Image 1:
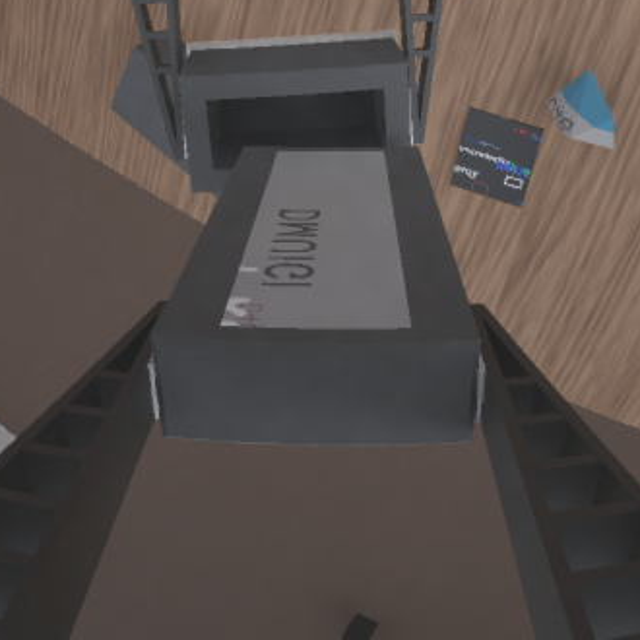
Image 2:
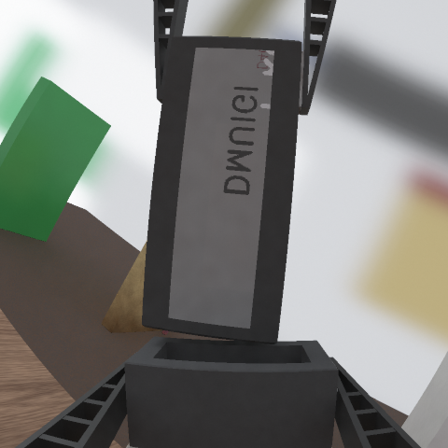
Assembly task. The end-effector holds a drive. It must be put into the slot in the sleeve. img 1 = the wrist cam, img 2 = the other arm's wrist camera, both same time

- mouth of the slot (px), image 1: (297, 130)
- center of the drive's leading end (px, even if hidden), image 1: (331, 179)
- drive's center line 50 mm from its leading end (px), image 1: (325, 258)
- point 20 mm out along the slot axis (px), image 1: (299, 159)
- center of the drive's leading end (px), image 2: (211, 329)
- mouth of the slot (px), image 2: (232, 353)
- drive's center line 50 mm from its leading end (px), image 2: (224, 183)
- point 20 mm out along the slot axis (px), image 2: (233, 291)
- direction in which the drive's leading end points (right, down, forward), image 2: [-0.09, 0.99, -0.07]
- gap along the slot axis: 5 mm
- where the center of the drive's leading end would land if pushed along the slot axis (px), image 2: (211, 342)
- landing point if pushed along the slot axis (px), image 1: (330, 172)
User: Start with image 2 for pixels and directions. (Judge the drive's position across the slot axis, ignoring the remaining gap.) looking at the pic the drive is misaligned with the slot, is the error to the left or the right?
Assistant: to the left
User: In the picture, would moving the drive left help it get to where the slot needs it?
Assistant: No
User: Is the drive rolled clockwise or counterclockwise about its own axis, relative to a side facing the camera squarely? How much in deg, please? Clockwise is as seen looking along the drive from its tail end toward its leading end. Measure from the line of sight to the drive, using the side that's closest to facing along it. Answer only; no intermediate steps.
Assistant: clockwise, 8°
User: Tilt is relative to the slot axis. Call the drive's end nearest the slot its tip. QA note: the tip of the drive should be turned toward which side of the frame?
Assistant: Right
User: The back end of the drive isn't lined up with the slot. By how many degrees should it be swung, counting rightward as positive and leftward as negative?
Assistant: -4°
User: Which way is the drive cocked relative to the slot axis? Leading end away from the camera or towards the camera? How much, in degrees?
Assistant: away, 6°
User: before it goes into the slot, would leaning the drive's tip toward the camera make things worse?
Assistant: no
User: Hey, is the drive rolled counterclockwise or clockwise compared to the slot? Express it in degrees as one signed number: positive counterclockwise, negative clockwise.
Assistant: -3
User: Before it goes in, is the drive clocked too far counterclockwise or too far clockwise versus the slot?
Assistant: clockwise
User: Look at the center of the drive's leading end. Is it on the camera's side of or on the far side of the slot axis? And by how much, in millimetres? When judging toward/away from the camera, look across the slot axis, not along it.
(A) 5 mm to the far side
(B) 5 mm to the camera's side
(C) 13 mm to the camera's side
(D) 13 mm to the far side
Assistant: D
